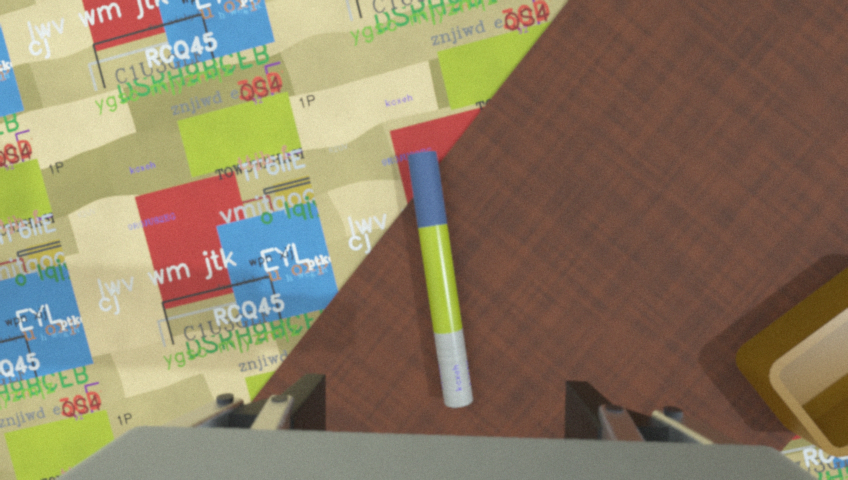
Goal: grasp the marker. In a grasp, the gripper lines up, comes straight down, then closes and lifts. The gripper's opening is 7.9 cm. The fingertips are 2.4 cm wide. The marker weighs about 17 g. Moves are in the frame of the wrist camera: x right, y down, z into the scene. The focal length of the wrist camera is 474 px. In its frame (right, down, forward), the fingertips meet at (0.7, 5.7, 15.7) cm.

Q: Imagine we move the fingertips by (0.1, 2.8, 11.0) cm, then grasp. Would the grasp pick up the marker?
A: Yes
